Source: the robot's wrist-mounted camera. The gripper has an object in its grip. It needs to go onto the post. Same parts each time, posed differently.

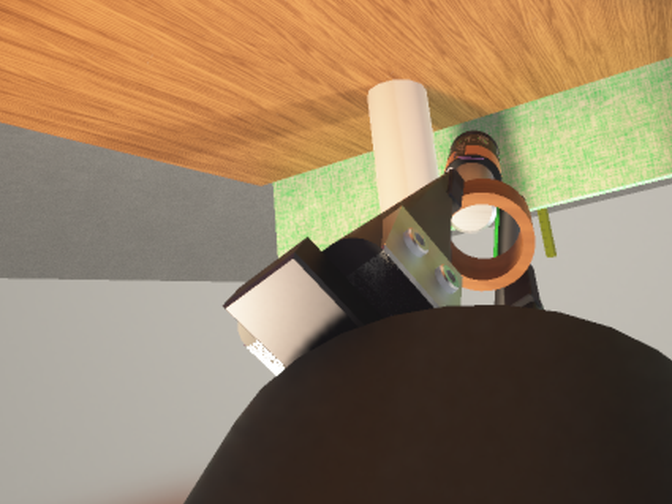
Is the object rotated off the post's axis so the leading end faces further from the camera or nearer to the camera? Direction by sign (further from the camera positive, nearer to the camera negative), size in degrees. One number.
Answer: 2

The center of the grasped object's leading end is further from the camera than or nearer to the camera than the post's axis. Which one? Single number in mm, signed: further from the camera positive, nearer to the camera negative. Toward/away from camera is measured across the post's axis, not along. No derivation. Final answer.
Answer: -4.7

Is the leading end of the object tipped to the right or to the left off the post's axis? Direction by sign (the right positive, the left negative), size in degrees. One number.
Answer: 2

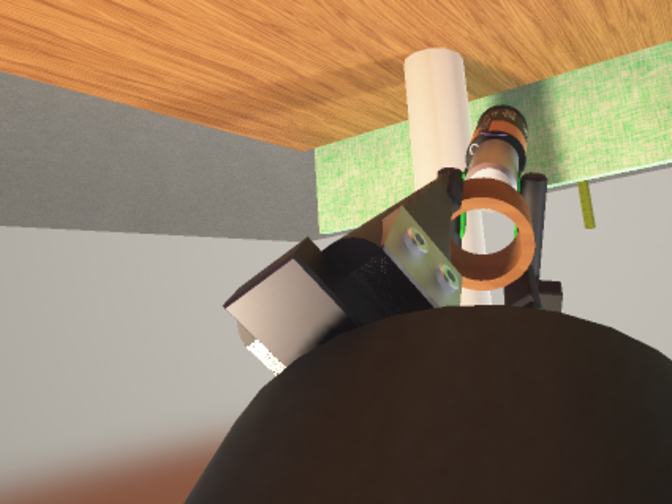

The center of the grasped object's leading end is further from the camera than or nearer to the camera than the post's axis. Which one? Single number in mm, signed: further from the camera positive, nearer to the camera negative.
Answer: 2.5

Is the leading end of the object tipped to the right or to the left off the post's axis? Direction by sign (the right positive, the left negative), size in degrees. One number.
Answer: -4

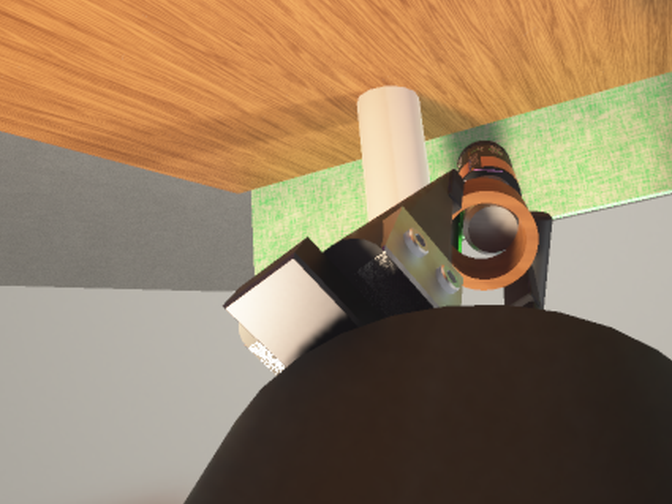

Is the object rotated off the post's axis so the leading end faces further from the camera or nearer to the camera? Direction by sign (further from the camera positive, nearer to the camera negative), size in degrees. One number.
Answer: 1

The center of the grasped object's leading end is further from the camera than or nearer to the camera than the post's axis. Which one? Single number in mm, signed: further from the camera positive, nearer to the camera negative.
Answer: -3.3

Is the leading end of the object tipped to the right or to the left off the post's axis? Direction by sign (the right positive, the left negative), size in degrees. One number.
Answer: -3

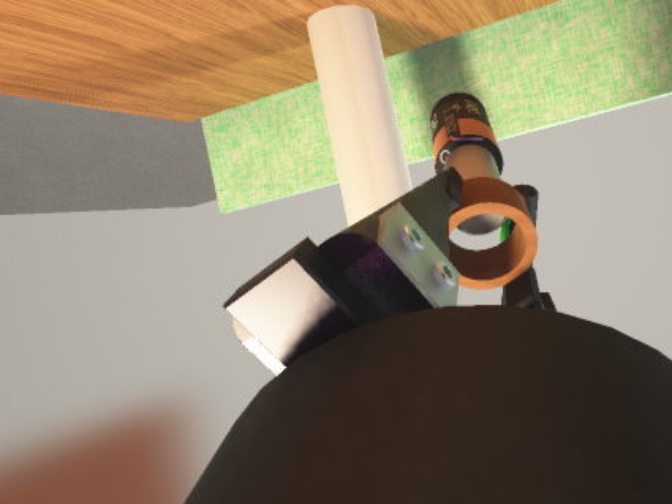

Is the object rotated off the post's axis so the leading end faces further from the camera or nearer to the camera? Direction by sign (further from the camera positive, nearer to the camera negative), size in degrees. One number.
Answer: 0

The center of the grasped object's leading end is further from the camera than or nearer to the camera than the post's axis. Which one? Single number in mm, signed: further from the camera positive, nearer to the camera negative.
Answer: 2.9

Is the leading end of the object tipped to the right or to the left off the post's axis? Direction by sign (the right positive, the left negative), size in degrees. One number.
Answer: 0

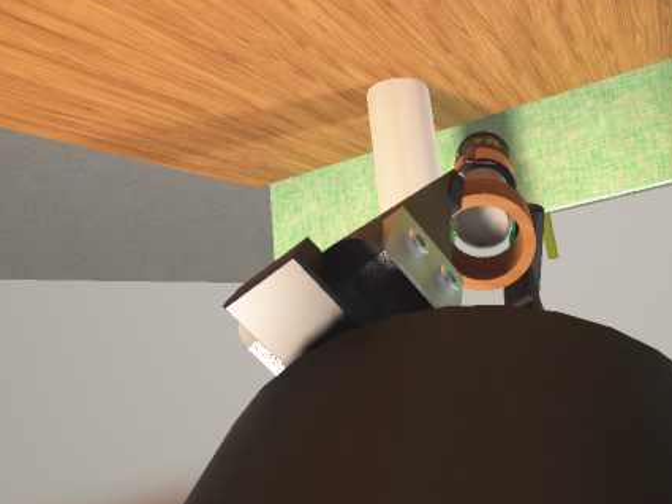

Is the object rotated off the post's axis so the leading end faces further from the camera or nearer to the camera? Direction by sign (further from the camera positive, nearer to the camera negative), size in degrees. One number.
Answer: 0

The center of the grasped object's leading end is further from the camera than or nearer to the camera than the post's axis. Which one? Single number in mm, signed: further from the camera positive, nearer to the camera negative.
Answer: 0.0

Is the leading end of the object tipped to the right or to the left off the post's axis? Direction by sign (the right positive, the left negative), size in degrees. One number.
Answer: 0

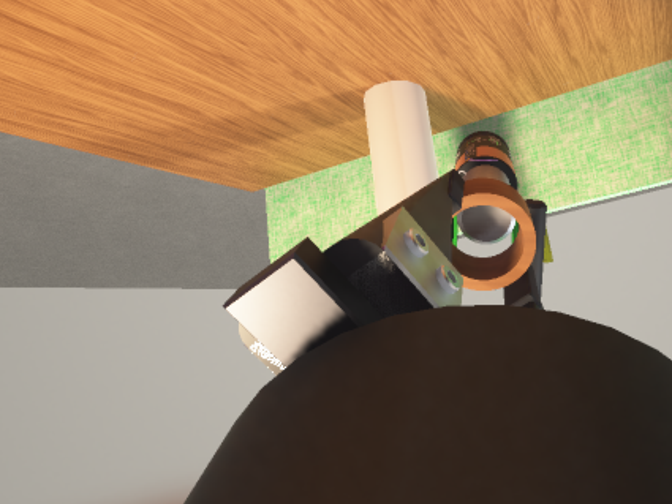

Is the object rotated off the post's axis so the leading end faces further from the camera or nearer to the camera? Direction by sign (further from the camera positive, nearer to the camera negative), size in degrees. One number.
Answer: 0

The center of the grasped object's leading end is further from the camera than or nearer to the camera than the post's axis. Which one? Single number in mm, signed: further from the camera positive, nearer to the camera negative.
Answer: 0.6

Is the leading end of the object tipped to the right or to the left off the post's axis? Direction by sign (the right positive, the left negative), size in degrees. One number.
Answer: 0

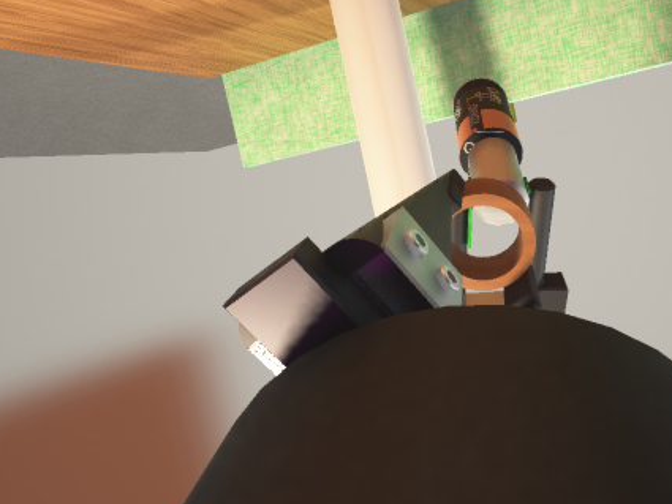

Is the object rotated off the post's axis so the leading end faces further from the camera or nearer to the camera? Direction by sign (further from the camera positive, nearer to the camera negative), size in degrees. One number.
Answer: 17

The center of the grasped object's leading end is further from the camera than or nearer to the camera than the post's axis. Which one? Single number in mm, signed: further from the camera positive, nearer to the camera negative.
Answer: -5.6

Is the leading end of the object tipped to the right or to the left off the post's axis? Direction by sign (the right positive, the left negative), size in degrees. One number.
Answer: 3

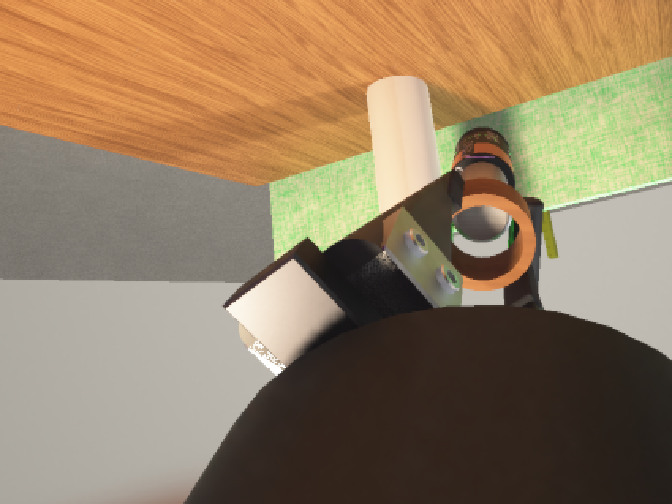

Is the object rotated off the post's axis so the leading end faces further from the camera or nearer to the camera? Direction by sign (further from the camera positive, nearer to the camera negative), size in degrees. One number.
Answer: 0

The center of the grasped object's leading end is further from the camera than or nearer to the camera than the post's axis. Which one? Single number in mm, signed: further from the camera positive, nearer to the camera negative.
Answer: 2.3

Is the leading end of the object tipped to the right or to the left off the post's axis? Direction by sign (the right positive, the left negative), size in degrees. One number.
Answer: 0
